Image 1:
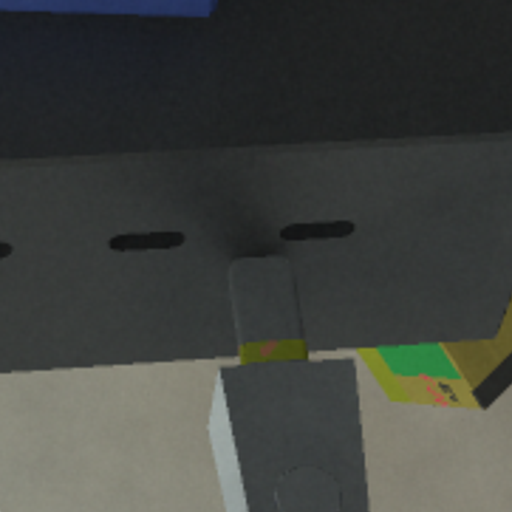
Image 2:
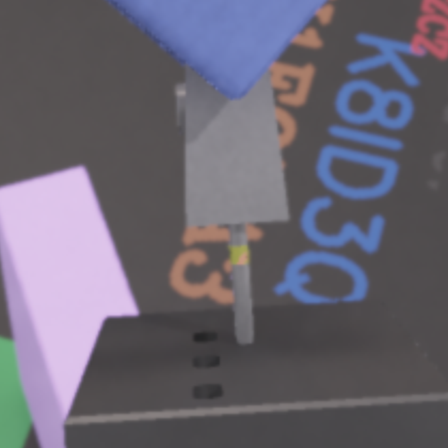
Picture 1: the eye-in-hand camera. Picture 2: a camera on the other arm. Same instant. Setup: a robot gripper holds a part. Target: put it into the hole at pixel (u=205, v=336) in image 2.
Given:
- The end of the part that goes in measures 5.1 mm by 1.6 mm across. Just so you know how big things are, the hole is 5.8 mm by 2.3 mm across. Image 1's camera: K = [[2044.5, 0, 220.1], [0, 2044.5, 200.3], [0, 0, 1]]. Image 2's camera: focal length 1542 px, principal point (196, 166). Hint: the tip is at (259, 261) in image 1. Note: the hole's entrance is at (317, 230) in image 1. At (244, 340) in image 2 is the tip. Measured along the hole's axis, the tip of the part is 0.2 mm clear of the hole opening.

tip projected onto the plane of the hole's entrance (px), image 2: (245, 341)
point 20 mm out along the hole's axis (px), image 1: (360, 473)
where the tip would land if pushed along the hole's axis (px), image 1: (258, 260)
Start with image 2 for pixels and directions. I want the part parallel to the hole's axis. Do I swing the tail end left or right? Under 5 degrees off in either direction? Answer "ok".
ok
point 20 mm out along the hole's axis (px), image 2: (191, 127)
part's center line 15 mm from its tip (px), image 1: (287, 438)
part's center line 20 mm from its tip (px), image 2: (230, 124)
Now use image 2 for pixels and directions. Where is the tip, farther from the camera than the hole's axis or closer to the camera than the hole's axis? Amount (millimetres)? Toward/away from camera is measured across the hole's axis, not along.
closer, 4.1 mm
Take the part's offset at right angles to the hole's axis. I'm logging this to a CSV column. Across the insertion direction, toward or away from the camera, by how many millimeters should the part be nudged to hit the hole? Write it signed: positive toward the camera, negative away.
-4.1
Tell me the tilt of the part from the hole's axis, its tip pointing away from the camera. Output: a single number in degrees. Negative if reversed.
0.0
